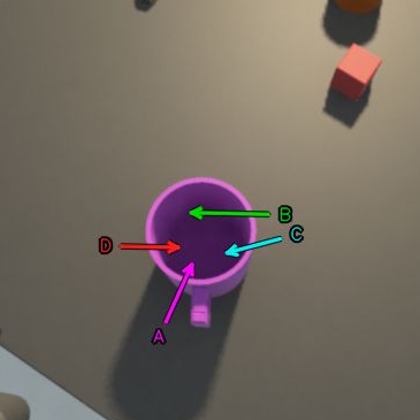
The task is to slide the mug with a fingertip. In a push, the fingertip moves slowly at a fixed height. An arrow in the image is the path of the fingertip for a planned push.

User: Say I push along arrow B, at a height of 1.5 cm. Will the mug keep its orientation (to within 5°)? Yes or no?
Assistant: No
